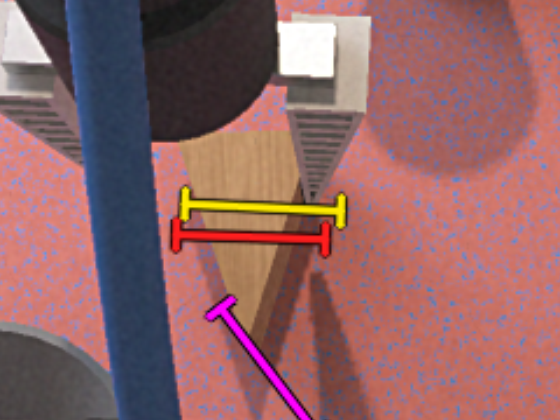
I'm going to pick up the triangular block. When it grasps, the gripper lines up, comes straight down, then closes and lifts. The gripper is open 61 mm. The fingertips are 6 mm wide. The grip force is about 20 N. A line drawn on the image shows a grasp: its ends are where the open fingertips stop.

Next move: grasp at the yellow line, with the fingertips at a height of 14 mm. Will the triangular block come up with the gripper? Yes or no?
Yes
